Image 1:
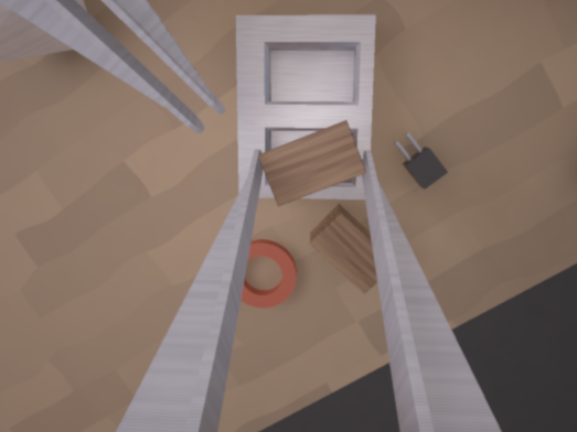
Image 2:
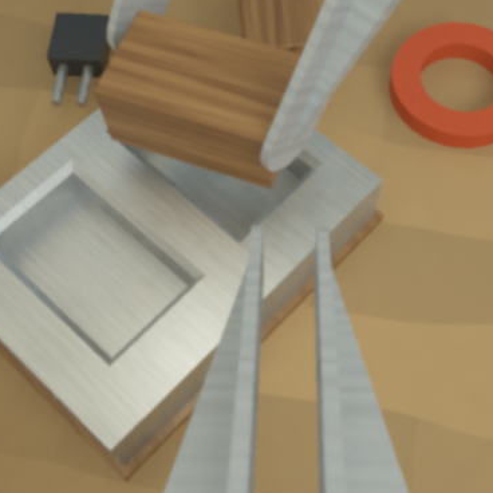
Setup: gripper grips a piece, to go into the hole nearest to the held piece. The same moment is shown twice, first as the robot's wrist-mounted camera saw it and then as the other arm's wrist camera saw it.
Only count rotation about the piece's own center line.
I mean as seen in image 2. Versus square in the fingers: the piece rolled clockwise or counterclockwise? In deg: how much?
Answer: 22 degrees counterclockwise
